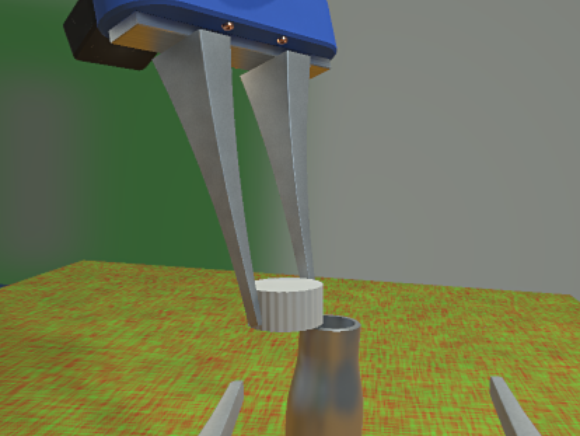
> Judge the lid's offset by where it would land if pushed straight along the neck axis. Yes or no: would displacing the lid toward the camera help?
No
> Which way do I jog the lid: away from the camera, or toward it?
away
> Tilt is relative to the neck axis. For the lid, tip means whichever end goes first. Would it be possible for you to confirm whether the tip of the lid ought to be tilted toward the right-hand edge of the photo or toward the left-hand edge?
It ought to be tilted toward the left-hand edge.
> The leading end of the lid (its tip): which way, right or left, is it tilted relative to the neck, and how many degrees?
Right, 3°
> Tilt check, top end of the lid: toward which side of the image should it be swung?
Right
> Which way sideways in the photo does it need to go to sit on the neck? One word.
right
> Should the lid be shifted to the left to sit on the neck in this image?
No
